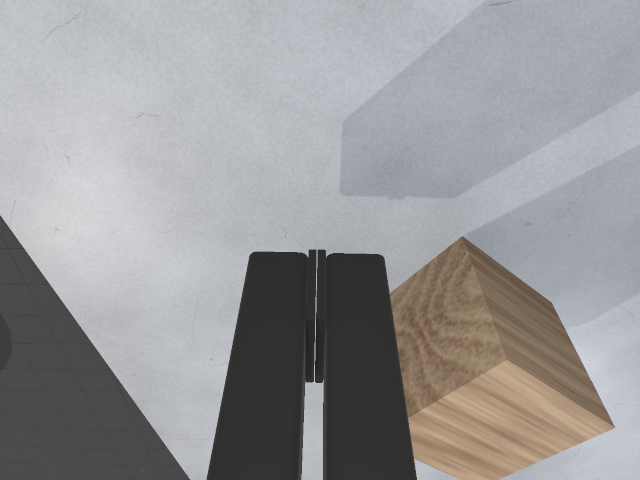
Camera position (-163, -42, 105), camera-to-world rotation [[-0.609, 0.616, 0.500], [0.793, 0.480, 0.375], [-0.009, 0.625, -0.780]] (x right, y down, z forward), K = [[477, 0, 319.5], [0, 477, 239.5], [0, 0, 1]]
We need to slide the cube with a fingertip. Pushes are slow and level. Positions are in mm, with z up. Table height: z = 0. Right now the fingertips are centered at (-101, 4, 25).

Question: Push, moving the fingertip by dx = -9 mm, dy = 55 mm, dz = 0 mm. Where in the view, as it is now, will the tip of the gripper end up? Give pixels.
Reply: (499, 355)

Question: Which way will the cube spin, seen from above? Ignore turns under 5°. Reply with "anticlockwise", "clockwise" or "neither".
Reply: clockwise
